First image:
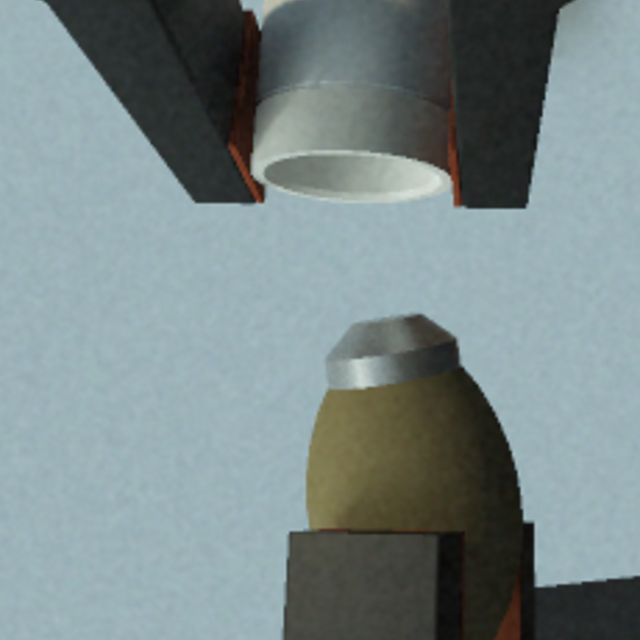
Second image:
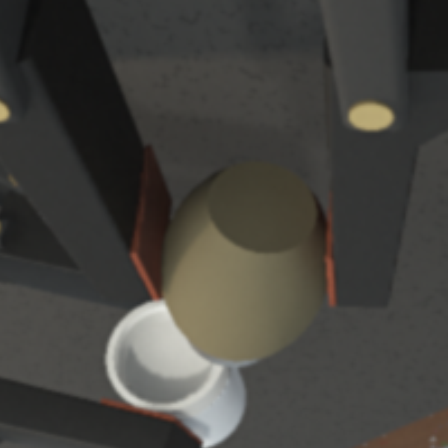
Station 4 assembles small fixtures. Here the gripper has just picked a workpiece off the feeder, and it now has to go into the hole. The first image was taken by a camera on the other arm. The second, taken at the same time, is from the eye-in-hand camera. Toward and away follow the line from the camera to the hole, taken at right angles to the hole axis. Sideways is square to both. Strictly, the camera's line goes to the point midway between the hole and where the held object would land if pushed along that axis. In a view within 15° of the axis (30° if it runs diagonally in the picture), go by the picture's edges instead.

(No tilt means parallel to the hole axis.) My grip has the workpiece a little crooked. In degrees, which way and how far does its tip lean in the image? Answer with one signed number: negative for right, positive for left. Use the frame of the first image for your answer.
12°
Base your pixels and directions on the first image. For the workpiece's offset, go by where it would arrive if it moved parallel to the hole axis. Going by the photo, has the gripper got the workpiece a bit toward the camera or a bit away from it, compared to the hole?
A bit away from the camera, 15 mm.
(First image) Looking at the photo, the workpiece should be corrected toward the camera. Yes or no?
Yes
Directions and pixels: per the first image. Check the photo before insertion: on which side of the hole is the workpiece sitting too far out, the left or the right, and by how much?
The right, 5 mm
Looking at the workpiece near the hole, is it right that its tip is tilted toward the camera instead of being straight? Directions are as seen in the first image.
Yes
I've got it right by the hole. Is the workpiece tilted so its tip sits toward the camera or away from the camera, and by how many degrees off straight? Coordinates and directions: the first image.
Tip toward the camera, 11°
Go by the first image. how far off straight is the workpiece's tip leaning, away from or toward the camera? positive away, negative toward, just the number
-11°
